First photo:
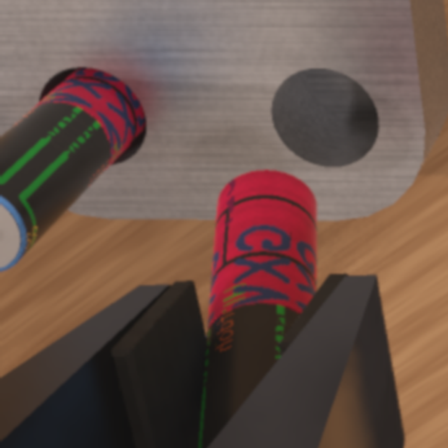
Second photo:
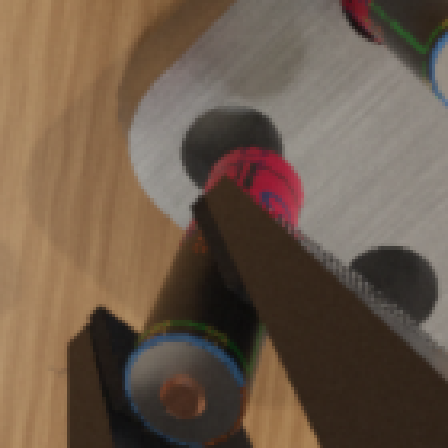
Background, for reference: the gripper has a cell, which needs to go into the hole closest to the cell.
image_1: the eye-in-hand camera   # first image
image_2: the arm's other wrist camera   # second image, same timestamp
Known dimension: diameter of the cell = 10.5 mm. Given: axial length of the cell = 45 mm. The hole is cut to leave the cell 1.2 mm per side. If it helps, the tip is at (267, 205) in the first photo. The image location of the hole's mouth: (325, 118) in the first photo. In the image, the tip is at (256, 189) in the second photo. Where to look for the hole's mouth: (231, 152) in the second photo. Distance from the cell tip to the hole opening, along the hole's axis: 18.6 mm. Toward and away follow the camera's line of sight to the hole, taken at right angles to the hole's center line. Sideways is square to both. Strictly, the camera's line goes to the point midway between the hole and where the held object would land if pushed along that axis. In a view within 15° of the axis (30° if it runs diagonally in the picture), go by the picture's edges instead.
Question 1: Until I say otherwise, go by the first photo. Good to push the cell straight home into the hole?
Not yet. Tilt the cell's tail end 14° left and 13° up in the image, pivoting on its tip. Move the cell 1.4 mm right and 2.4 mm up in the image. Then guide it straight in.
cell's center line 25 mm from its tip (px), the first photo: (260, 363)
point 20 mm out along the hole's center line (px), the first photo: (273, 191)
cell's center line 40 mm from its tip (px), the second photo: (192, 368)
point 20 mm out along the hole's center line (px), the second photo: (264, 216)
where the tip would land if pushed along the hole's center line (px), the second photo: (226, 132)
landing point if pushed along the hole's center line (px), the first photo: (316, 136)
